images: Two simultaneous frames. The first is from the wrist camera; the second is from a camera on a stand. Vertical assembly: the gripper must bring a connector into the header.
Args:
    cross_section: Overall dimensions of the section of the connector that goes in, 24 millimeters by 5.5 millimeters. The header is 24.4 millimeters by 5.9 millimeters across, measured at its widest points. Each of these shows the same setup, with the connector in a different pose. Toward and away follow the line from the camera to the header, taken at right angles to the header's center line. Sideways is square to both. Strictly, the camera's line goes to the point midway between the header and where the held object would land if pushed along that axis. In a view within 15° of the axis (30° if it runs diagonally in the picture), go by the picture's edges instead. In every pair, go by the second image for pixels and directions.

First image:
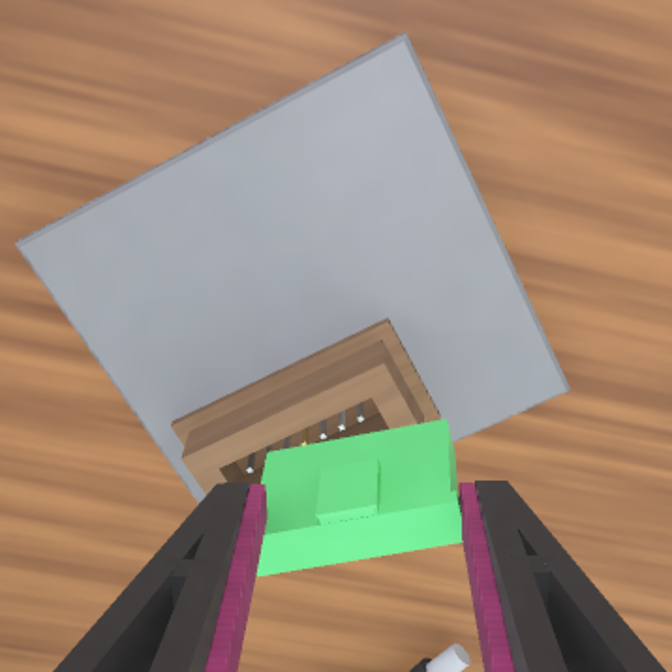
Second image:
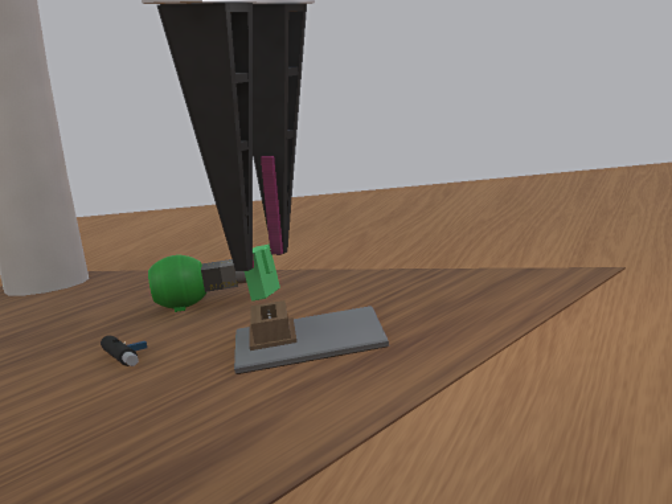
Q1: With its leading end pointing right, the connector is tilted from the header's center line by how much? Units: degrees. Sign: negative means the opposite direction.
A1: 3

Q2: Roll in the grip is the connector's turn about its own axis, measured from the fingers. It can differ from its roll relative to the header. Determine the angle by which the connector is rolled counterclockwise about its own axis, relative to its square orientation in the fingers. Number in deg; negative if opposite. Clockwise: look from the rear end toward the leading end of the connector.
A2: 13

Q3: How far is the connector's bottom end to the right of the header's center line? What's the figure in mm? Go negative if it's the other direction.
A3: 0

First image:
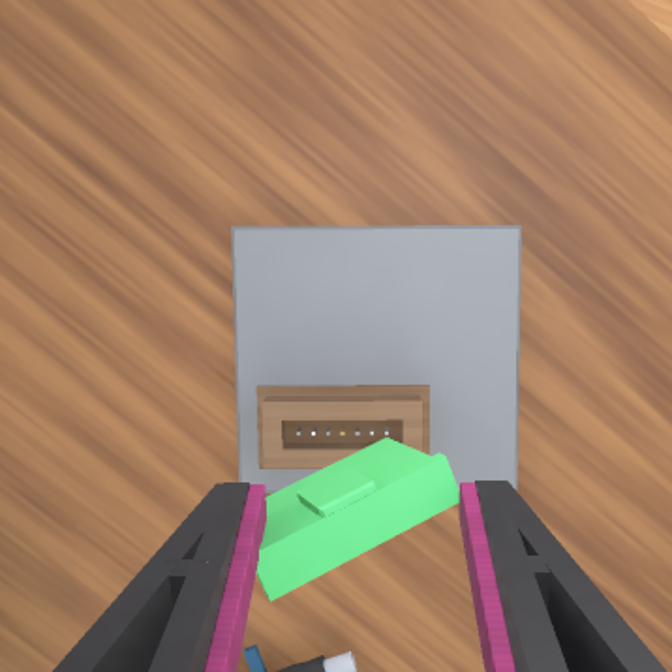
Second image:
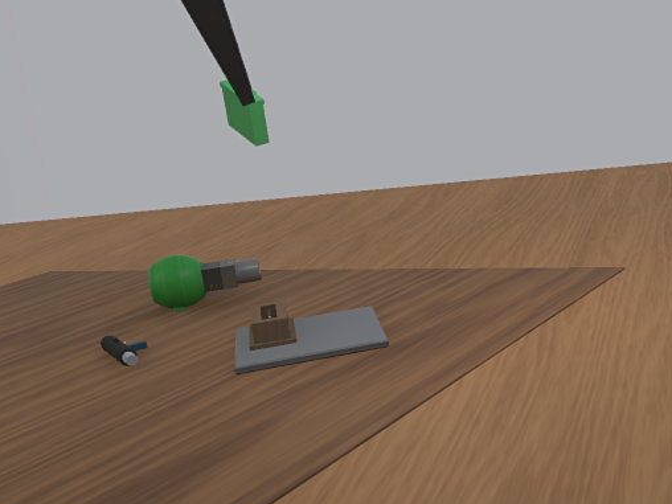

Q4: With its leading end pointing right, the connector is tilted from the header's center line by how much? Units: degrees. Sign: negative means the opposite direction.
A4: 0

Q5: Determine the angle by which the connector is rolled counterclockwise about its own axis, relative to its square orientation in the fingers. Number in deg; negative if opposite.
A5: 22

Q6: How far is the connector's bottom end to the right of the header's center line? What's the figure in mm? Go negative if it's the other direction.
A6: 5

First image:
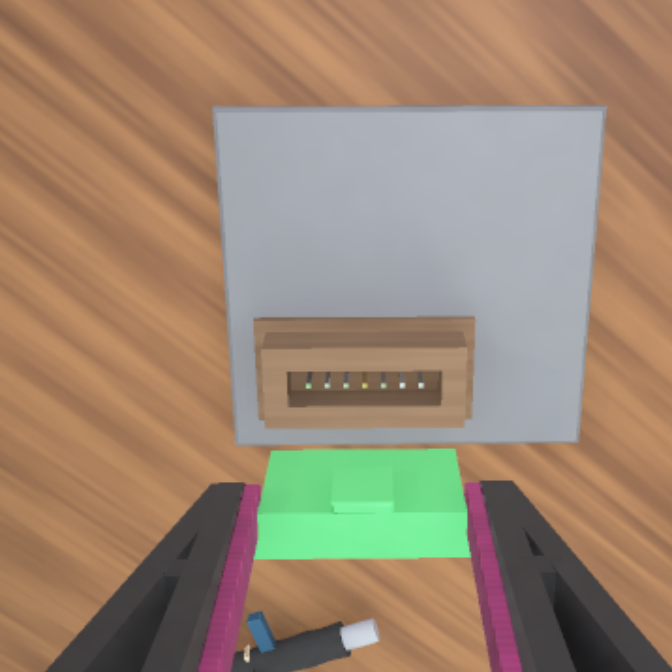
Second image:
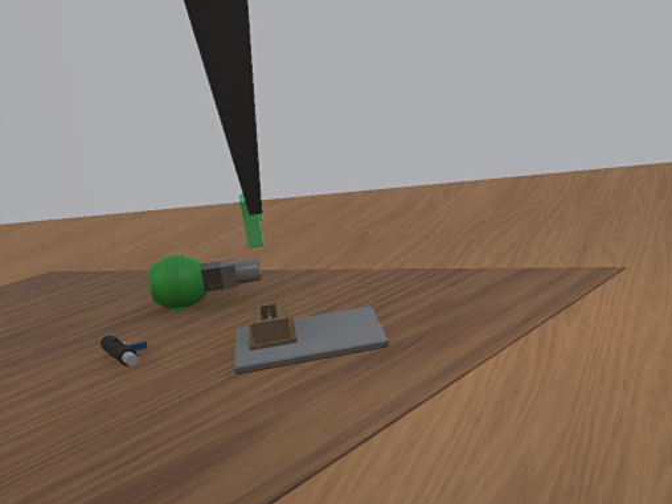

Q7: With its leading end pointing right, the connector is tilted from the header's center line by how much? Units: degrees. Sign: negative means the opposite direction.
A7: 0

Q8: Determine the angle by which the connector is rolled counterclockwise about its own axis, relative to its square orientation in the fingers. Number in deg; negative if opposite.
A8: 0

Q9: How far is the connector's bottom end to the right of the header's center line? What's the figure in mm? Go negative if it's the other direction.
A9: 0

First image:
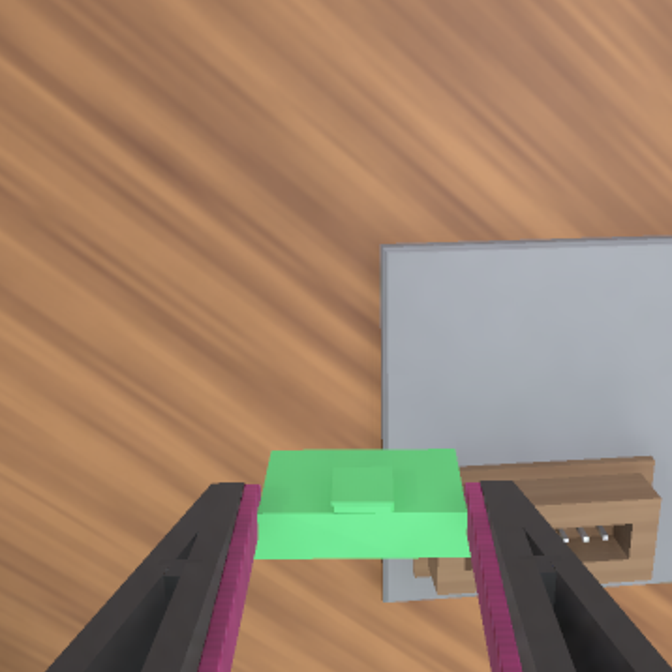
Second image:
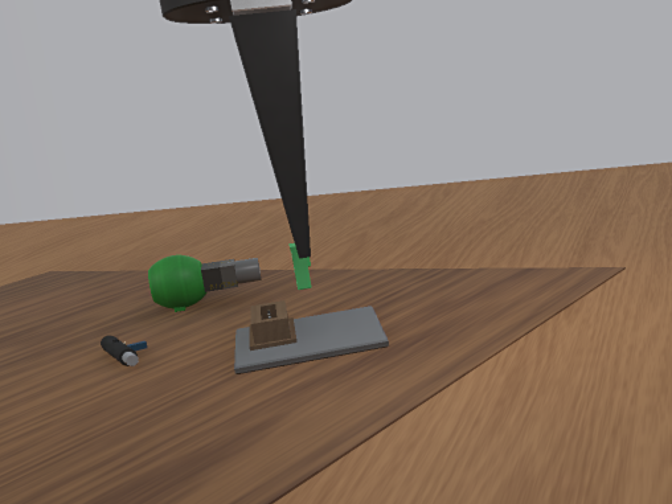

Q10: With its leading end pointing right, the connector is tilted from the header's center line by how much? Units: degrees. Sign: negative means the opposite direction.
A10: 0

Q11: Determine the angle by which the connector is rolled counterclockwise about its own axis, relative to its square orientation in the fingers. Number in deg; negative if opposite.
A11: 0

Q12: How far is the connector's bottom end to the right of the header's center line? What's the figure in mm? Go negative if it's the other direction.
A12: 16

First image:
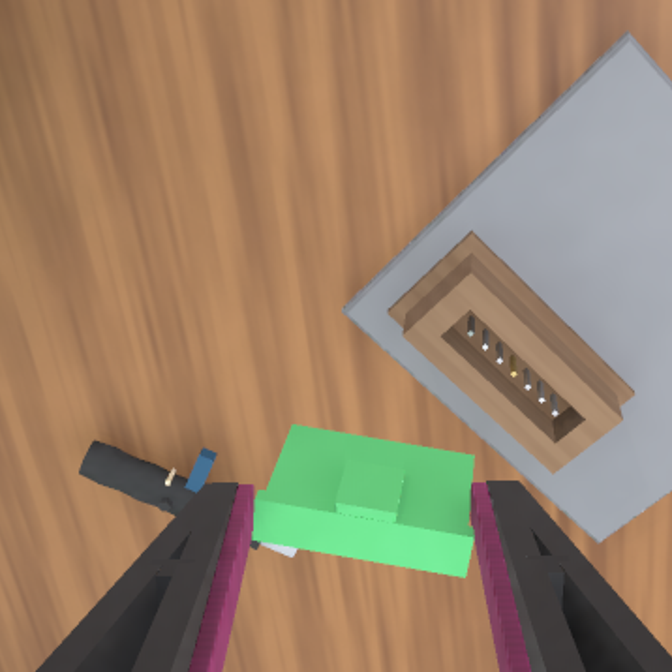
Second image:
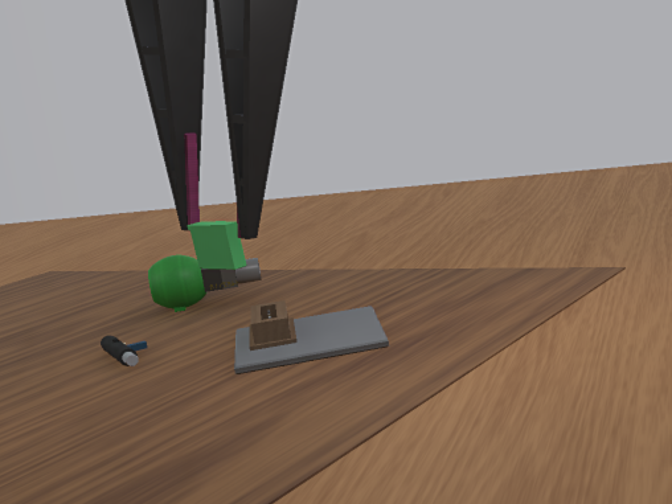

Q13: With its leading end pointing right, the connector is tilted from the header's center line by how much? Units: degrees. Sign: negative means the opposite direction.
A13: 3

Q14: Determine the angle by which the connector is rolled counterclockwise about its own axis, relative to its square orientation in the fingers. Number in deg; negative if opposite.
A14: -7

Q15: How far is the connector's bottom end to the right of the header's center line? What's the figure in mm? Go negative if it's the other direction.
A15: -14

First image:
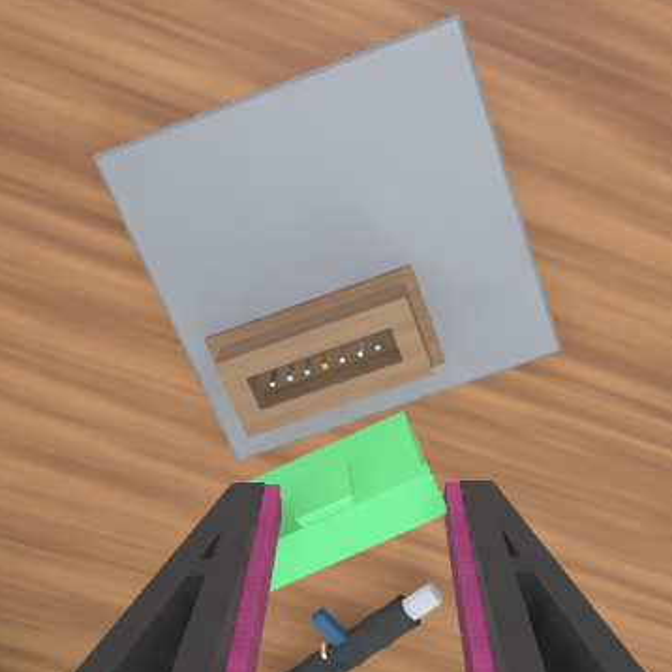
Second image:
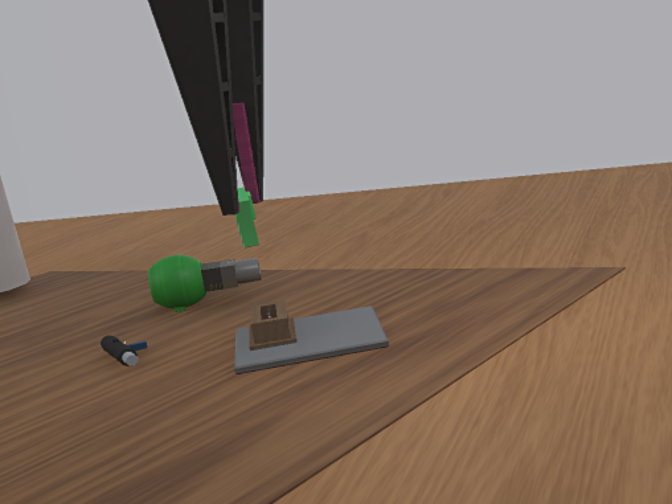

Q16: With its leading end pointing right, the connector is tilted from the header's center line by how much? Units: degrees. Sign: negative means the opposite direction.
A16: 3

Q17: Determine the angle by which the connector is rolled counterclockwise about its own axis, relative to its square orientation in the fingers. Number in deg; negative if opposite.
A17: 24

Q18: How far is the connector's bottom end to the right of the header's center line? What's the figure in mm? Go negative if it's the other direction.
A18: -2
